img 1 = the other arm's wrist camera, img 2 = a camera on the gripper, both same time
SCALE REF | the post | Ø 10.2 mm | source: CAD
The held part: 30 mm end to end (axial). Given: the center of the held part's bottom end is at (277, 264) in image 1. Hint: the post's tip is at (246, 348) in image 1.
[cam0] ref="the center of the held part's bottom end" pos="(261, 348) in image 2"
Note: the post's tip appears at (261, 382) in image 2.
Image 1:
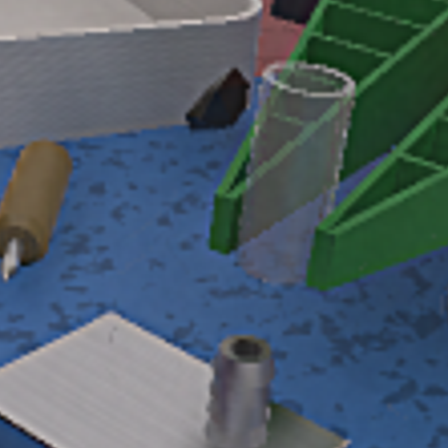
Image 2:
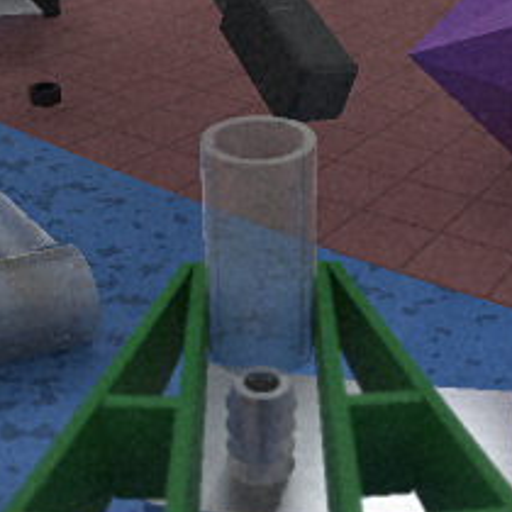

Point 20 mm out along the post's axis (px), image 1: (260, 234)
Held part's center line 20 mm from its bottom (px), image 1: (298, 144)
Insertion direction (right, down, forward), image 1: [-0.11, 0.85, 0.52]
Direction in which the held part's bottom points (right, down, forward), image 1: [-0.15, 0.86, 0.50]
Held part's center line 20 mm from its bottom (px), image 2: (259, 215)
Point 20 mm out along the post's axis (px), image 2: (263, 262)
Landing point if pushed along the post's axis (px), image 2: (260, 415)
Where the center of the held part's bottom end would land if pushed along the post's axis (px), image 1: (269, 327)
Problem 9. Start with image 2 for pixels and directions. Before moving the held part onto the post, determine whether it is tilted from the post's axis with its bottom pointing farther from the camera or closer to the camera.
Farther
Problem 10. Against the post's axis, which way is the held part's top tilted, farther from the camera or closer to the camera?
Closer
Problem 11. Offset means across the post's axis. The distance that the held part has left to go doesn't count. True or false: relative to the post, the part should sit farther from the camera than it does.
True
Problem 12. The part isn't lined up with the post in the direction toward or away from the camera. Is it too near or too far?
Too near
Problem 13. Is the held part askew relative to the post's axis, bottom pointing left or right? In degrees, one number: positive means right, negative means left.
1.3
